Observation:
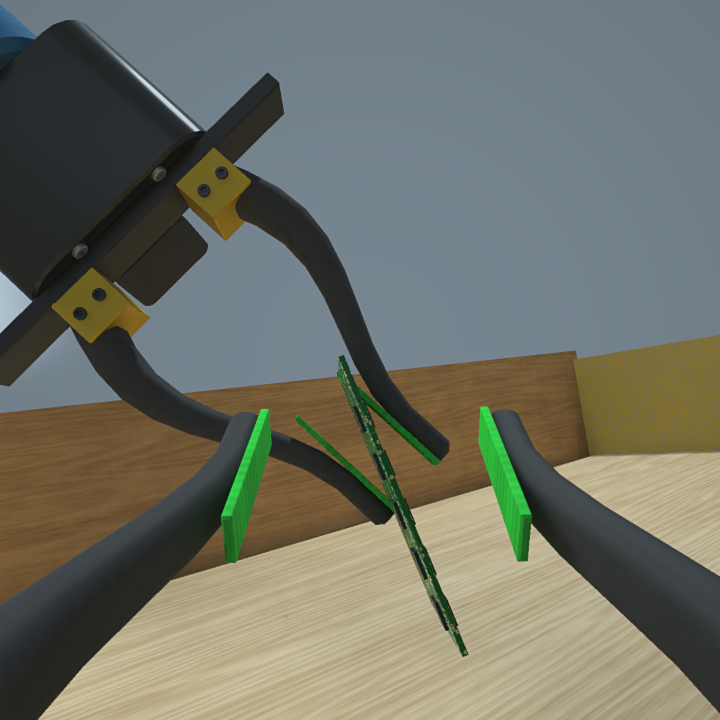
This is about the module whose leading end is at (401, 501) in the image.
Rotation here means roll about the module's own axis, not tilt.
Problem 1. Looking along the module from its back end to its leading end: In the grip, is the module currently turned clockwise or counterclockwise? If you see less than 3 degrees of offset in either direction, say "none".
Counterclockwise

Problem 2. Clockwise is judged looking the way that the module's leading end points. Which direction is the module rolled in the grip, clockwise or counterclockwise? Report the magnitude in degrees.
25 degrees counterclockwise

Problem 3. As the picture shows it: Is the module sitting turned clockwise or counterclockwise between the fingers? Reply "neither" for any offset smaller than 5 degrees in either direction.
Clockwise
